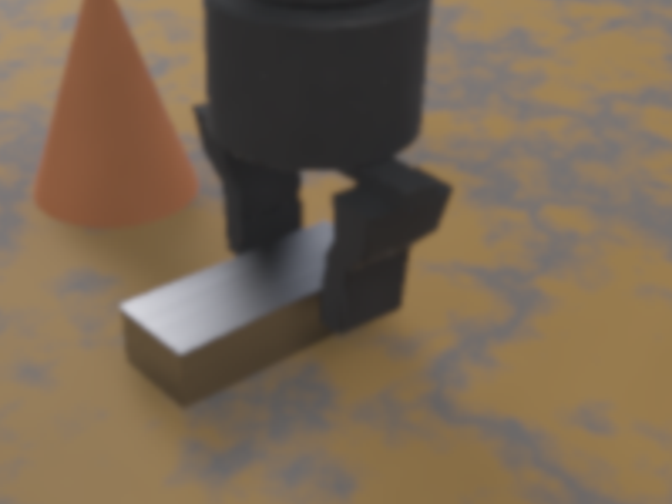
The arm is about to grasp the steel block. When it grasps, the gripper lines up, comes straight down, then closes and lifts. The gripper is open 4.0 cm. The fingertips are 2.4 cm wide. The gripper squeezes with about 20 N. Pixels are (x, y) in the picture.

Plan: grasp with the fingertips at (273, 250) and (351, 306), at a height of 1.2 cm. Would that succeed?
Yes.
